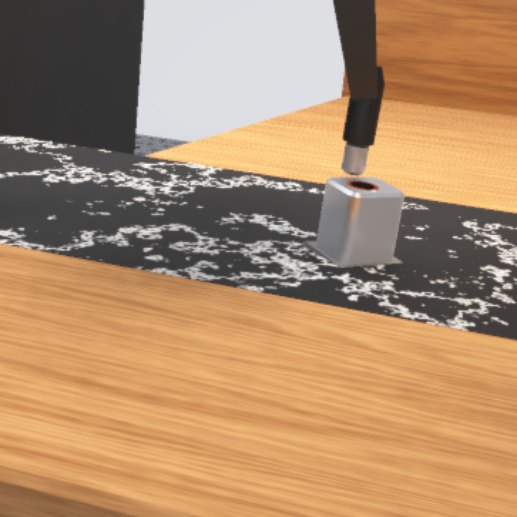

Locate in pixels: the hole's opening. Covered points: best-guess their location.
(362, 185)
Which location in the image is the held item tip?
(352, 173)
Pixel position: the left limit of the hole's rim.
(350, 183)
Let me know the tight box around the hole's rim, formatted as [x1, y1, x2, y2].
[350, 181, 375, 189]
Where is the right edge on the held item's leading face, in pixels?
(360, 174)
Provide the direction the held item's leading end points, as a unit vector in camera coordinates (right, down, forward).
[-0.16, 0.96, 0.23]
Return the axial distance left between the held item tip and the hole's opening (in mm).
1.8 mm
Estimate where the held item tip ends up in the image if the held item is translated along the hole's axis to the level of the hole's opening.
(351, 177)
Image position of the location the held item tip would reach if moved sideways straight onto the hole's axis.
(363, 181)
